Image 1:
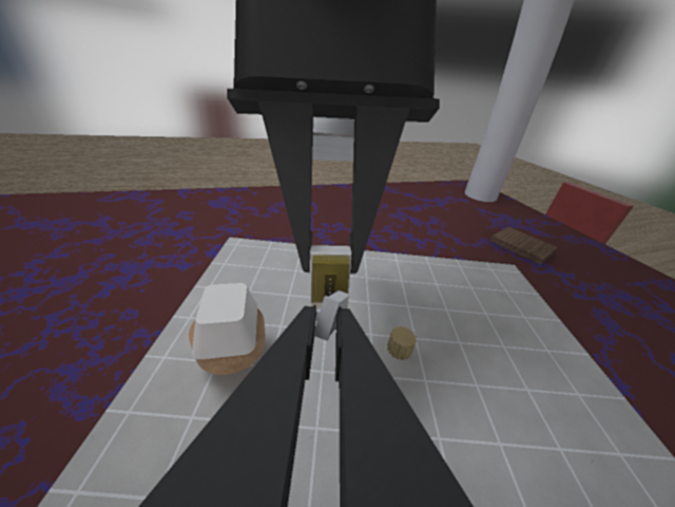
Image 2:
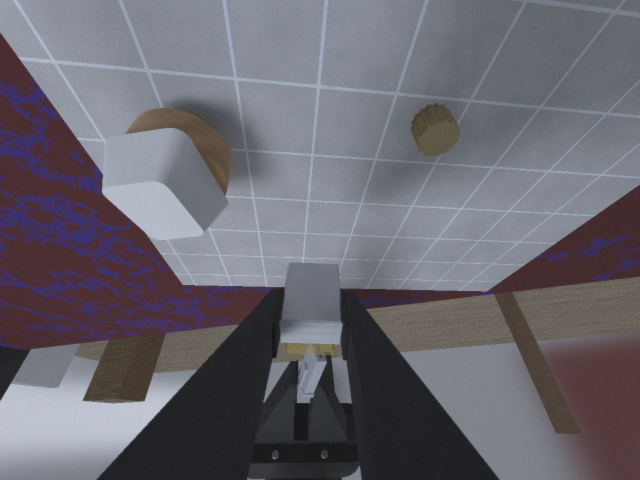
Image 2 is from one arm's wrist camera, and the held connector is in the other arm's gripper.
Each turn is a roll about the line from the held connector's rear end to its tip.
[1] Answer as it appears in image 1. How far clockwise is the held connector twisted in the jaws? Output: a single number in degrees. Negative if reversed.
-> 13
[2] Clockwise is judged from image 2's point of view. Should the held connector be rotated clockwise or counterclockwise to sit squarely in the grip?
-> Clockwise
